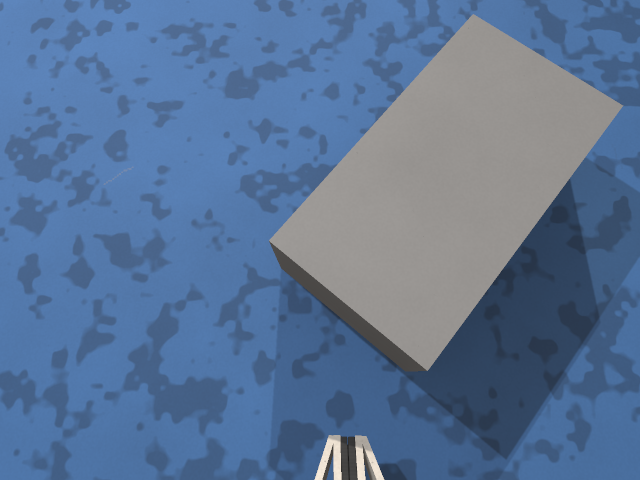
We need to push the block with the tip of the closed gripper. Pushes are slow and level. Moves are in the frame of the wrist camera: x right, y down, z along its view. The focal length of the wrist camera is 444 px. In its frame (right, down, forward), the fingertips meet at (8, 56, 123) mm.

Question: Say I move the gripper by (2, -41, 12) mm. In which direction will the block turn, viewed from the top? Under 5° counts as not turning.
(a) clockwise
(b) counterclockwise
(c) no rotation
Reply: a

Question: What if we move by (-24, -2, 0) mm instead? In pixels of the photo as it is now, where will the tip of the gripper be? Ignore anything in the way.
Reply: (260, 434)

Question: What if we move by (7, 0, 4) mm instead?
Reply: (370, 434)
